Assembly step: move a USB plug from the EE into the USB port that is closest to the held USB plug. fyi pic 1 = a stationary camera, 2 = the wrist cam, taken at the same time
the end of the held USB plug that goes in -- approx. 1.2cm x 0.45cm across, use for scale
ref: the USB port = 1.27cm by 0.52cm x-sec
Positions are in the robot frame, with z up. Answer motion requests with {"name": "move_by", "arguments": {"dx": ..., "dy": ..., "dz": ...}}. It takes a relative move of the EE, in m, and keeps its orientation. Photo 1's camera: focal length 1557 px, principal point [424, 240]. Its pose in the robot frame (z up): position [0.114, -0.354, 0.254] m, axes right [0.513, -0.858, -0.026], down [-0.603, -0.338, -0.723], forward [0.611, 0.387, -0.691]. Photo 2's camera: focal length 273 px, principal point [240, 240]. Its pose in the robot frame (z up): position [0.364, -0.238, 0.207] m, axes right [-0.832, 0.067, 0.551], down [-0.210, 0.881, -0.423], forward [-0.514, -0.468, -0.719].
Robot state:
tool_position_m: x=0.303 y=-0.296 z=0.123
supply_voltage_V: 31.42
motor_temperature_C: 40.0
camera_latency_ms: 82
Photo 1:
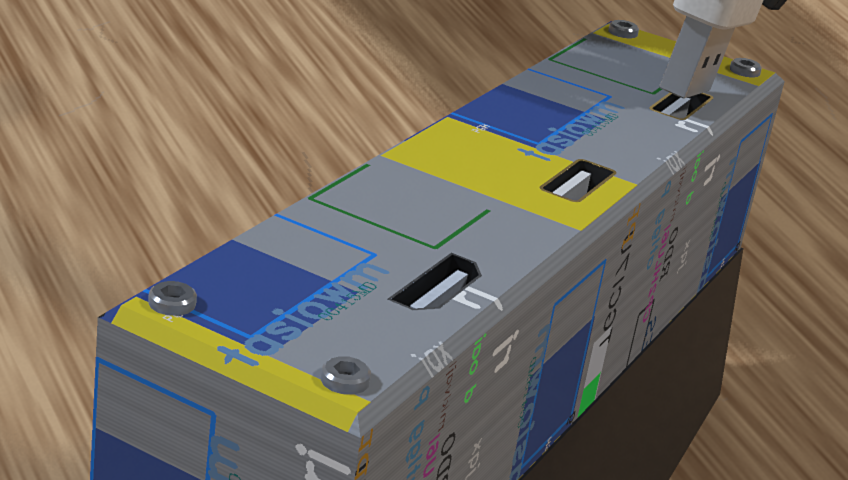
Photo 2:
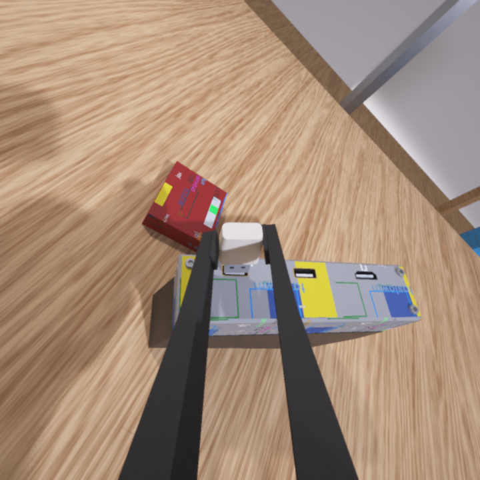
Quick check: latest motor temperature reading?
40.0 C
